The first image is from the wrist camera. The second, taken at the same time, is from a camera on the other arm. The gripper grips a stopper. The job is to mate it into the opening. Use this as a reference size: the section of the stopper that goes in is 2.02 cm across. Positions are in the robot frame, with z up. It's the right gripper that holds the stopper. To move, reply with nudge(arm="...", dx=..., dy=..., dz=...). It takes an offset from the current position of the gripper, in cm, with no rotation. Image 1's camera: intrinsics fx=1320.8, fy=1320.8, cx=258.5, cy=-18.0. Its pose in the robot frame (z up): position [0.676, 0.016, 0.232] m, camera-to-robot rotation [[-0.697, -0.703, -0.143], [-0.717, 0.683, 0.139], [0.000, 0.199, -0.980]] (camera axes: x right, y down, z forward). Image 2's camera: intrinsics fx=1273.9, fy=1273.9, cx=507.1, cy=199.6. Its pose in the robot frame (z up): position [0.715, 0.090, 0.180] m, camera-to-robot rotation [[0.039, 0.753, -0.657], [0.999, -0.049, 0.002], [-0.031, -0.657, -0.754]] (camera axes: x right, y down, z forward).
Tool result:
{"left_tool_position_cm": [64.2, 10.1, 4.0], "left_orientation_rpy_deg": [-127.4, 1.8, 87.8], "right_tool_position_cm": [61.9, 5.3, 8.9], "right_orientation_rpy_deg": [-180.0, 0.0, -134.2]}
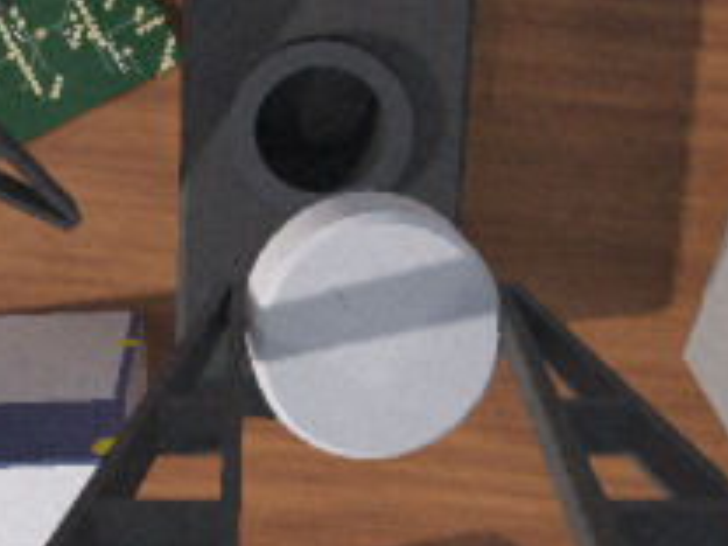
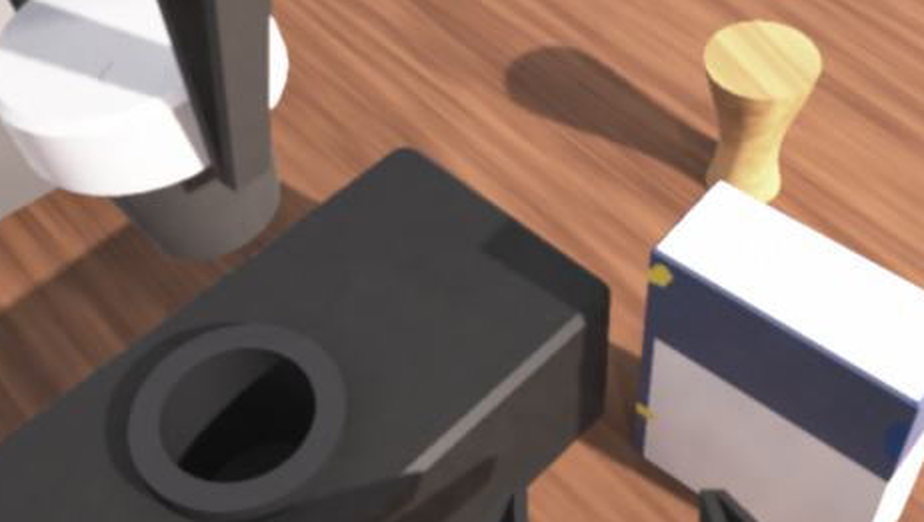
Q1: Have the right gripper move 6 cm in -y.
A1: nudge(arm="right", dx=0.0, dy=-6.0, dz=0.0)
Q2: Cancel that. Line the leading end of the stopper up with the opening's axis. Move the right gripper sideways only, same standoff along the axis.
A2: nudge(arm="right", dx=0.4, dy=-0.4, dz=0.0)
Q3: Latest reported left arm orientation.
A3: [-127.4, 1.8, 87.8]
